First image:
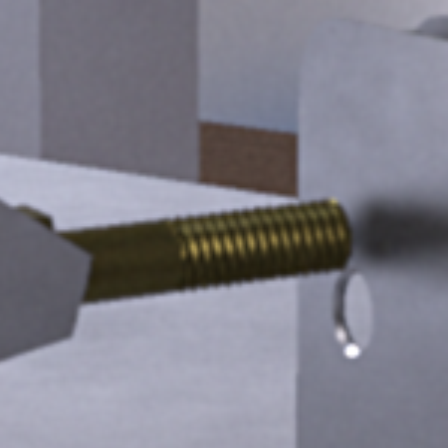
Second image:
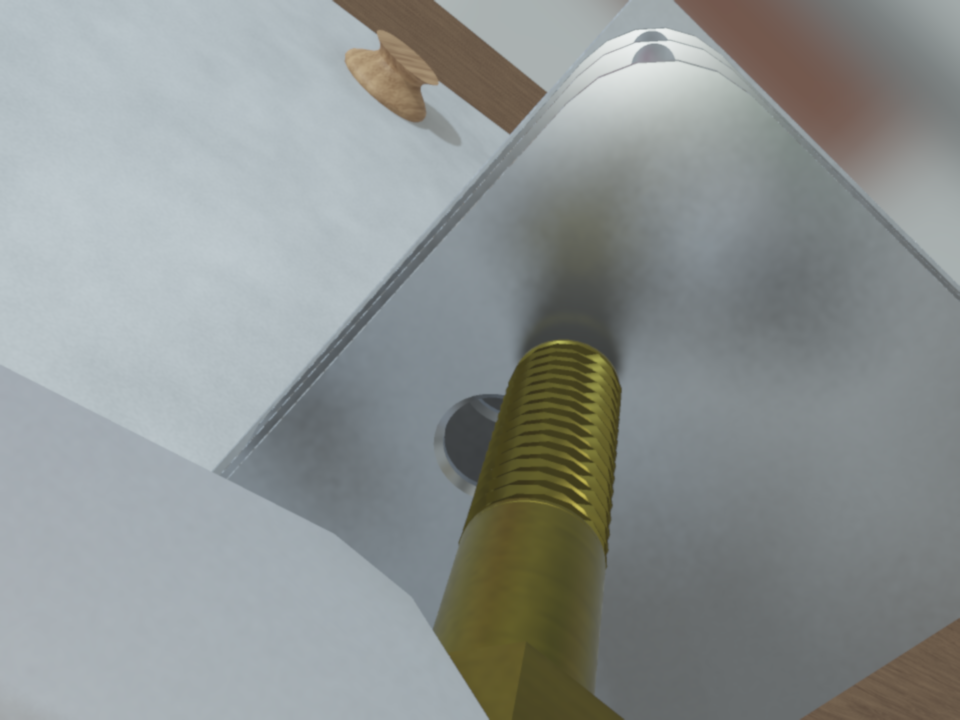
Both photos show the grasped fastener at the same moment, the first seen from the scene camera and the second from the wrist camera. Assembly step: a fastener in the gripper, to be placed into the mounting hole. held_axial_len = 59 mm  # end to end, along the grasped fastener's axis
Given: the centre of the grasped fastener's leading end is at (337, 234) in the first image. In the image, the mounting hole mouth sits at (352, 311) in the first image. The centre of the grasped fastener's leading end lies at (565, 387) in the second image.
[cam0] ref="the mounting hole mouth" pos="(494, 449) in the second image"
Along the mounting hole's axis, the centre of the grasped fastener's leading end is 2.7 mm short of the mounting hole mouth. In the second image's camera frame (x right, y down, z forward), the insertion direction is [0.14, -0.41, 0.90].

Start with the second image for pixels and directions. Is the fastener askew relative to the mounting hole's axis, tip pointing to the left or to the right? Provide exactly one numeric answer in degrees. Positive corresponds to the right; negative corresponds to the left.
+1

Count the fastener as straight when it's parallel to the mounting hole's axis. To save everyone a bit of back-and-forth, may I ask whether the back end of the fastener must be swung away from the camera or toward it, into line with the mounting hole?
Toward

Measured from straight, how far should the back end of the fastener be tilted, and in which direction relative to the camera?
3°, toward the camera

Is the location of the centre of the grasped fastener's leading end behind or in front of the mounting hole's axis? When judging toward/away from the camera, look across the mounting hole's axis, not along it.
in front

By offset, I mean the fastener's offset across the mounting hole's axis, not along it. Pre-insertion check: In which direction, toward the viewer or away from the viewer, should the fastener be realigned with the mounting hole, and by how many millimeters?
Away from the viewer, 11 mm
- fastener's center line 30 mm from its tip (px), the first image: (161, 256)
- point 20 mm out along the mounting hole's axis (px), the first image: (237, 321)
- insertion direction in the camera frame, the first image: [0.87, -0.10, 0.48]
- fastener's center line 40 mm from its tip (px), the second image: (511, 660)
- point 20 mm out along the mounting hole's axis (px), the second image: (466, 553)
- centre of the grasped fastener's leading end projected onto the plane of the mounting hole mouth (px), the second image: (567, 376)
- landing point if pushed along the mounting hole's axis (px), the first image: (352, 233)
